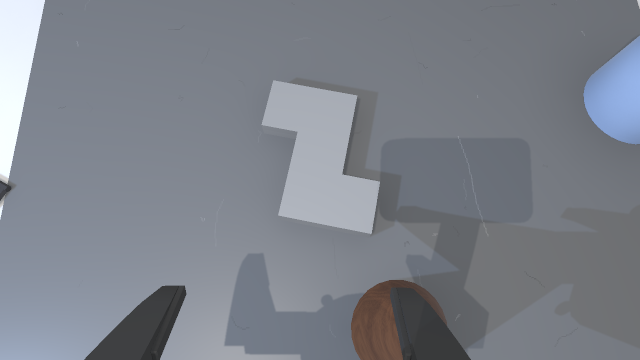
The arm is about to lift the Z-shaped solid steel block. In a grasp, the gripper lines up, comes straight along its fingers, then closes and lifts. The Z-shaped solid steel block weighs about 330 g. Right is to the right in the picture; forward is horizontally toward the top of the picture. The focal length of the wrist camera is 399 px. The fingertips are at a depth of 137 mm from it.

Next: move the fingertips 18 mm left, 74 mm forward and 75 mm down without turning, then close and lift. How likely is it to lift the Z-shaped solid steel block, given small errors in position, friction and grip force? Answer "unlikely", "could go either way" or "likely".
unlikely
